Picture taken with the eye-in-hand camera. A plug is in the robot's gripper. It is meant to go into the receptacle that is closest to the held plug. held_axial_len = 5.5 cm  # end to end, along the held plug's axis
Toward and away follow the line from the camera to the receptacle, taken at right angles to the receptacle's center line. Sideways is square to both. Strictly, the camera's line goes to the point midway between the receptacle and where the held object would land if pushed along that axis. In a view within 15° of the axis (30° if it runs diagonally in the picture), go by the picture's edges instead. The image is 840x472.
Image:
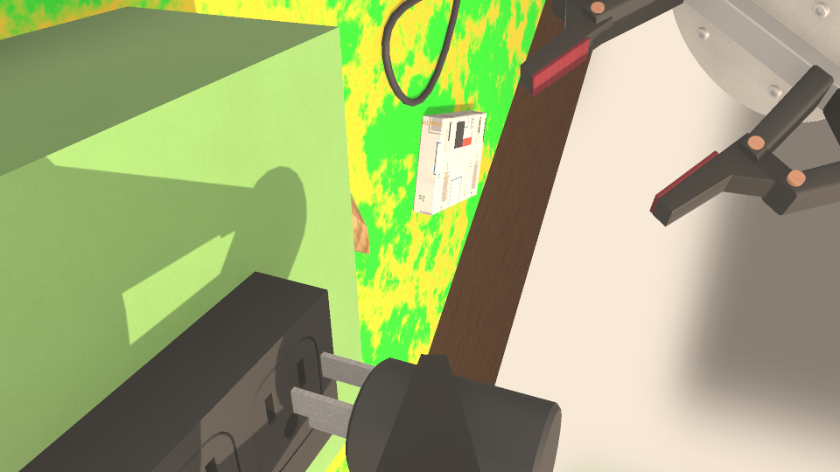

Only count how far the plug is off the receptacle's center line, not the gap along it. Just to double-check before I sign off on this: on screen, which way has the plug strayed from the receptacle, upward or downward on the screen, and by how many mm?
Upward, 3.4 mm

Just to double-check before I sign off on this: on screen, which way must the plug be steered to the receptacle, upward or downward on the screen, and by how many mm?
Downward, 3.4 mm

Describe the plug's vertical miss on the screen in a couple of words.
Too far up
